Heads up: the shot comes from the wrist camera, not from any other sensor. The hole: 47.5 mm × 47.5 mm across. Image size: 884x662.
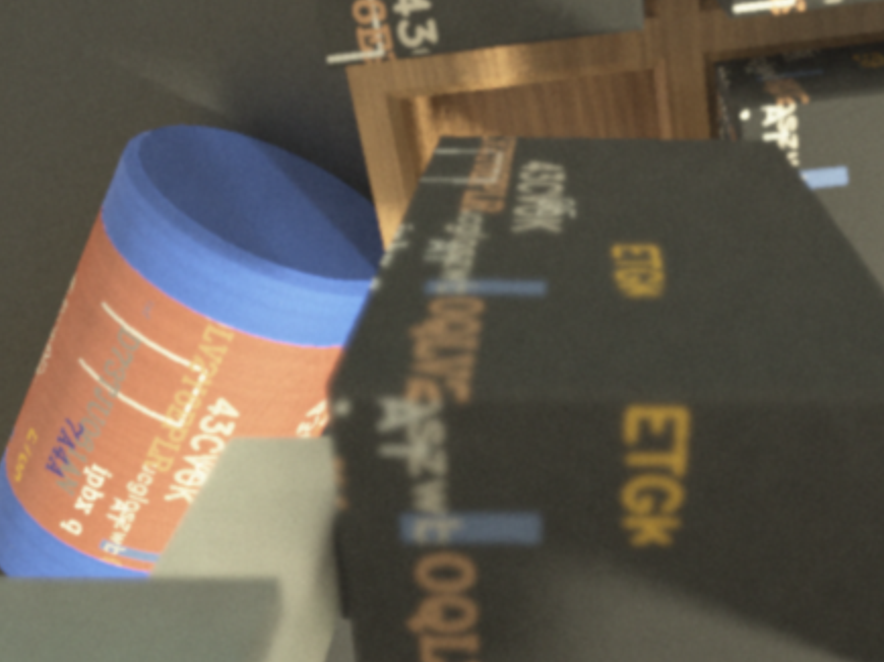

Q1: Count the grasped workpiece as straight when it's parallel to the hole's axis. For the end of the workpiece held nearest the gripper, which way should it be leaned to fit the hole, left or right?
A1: left
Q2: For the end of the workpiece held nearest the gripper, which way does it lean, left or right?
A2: right
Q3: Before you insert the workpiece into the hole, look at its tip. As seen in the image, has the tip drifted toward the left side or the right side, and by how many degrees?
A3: The left side, 4 degrees
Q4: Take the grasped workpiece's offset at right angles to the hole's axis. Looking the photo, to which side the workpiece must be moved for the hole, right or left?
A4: Left
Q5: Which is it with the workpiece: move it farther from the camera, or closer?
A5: Move it farther from the camera, 4 mm.
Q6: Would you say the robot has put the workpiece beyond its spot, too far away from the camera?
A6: No
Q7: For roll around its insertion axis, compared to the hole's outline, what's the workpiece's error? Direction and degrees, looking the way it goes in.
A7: Clockwise 8°
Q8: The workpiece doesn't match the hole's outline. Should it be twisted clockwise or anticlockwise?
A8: anticlockwise
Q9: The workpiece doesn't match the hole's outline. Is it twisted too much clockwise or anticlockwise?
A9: clockwise
